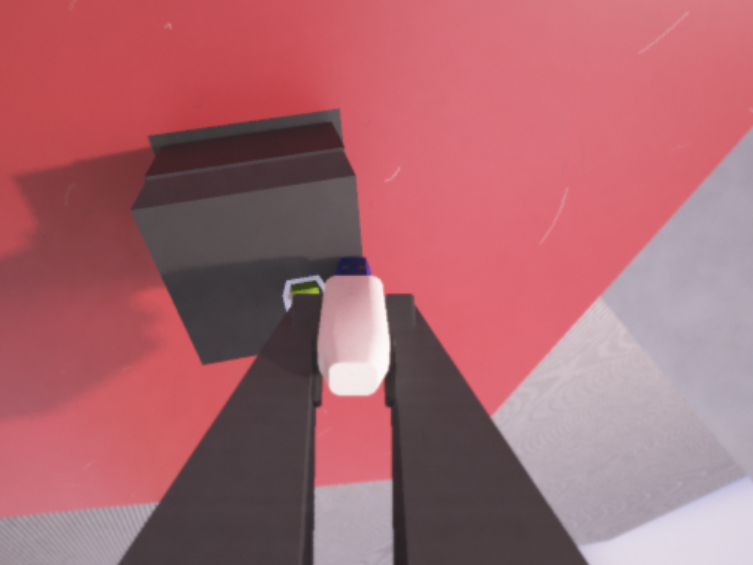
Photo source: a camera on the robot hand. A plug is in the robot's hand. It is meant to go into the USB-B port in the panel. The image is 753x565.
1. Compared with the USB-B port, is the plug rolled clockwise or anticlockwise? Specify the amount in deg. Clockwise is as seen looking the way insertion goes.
clockwise, 6 degrees
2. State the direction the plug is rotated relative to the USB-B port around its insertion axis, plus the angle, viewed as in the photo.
clockwise, 6°
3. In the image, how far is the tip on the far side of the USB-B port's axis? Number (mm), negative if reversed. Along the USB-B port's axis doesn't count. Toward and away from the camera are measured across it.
-4
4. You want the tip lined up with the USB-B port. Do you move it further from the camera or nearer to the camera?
further
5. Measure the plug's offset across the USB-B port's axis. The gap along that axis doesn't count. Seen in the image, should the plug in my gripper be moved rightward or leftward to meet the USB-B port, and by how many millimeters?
Leftward, 12 mm
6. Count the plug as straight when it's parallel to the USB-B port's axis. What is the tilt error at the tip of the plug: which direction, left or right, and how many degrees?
Right, 9°
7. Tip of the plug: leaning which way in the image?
Right
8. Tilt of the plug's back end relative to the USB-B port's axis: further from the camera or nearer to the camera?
nearer
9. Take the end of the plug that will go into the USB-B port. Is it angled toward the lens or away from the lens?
Away from the lens
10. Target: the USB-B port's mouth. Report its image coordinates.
(305, 295)
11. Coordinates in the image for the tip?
(353, 270)
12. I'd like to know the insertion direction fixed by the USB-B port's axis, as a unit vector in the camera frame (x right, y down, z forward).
[-0.18, -0.63, 0.76]
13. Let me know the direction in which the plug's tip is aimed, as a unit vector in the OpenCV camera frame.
[0.00, -0.56, 0.83]
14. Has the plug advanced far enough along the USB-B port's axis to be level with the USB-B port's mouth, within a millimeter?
yes
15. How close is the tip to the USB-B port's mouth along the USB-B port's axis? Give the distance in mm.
1 mm
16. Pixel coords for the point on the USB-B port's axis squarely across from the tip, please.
(306, 297)
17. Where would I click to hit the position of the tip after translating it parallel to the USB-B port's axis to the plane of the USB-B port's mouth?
(352, 268)
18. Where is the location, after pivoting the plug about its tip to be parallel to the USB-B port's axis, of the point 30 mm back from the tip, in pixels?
(383, 360)
